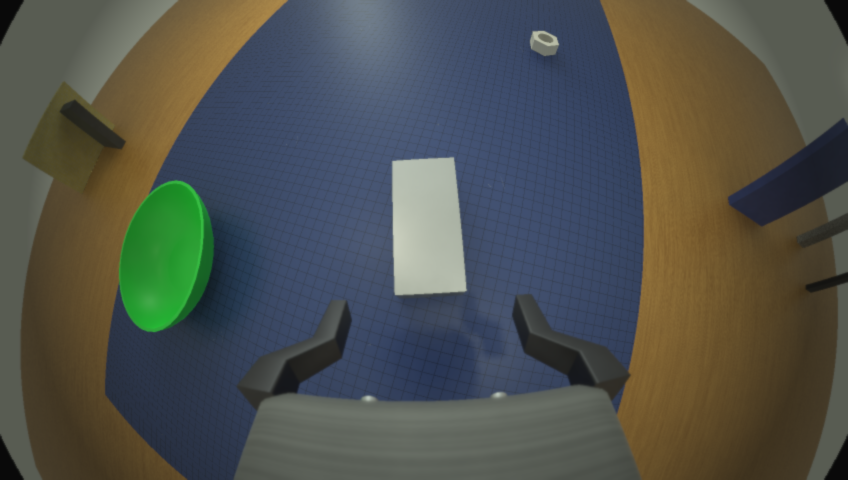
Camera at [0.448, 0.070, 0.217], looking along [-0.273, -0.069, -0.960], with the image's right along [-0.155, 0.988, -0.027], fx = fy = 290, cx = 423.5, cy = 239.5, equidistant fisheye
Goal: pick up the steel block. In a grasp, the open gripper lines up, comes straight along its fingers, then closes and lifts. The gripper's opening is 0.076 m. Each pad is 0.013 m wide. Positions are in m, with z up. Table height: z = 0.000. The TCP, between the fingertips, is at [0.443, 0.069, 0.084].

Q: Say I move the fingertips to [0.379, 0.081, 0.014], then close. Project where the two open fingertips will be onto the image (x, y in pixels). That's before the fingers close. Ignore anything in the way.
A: [410, 231] and [511, 228]

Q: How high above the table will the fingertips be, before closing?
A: 0.014 m

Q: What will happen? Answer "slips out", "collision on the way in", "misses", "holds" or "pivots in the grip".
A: collision on the way in

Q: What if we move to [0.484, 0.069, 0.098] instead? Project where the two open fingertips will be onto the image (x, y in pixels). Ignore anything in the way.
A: [326, 402] and [508, 400]

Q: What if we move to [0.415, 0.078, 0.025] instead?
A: [394, 275] and [506, 271]

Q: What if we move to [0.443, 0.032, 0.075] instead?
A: [291, 297] and [435, 297]
